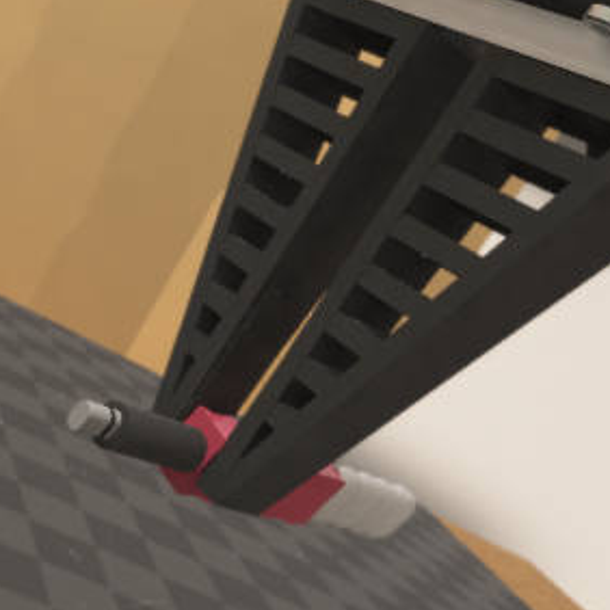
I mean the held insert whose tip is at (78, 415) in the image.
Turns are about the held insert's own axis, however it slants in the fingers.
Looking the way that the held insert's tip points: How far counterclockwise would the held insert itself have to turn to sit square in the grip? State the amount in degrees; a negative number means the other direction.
-9
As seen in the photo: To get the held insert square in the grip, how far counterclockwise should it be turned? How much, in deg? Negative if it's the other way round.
9
